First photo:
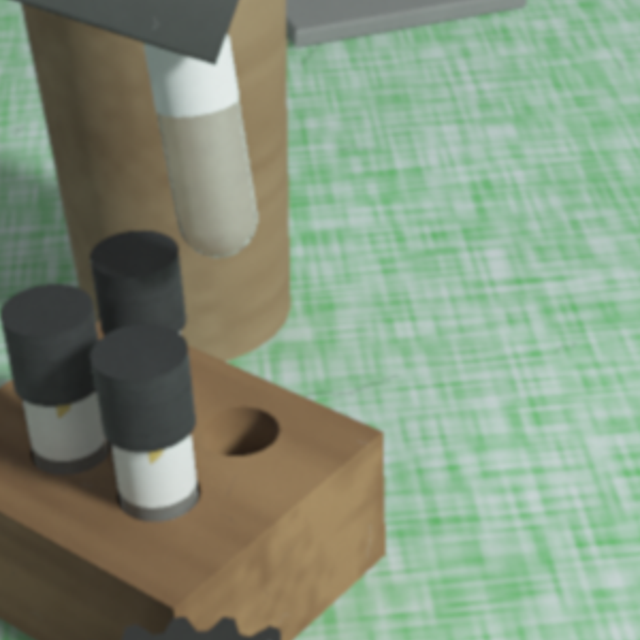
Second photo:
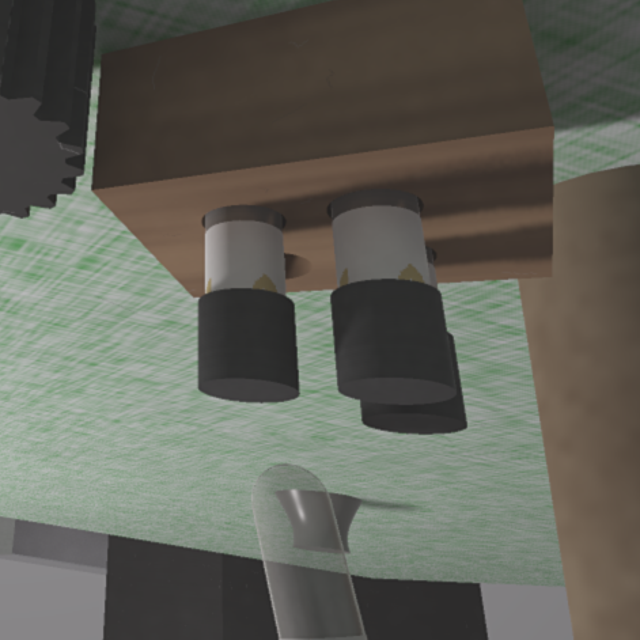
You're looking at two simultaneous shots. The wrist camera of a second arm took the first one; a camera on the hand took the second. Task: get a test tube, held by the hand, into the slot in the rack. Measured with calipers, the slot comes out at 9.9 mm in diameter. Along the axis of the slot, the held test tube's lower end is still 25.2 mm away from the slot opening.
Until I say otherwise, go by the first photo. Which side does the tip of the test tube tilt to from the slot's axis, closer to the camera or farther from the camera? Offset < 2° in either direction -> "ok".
Closer

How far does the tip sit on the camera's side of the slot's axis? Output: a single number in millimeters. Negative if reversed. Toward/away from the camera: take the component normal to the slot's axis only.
0.1

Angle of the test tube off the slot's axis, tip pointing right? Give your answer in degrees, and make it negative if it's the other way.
4

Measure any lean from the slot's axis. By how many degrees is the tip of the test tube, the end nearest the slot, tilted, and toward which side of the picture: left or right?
4° to the right
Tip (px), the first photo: [223, 253]
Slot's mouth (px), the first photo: [239, 431]
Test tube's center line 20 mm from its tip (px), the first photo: [192, 79]
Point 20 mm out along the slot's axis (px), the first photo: [227, 292]
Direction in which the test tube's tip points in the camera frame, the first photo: [0.14, 0.87, 0.48]
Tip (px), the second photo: [282, 464]
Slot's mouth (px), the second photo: [273, 266]
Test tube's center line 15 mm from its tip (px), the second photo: [315, 610]
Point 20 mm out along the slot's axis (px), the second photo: [280, 419]
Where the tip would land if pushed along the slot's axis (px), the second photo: [272, 266]
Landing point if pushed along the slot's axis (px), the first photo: [239, 431]
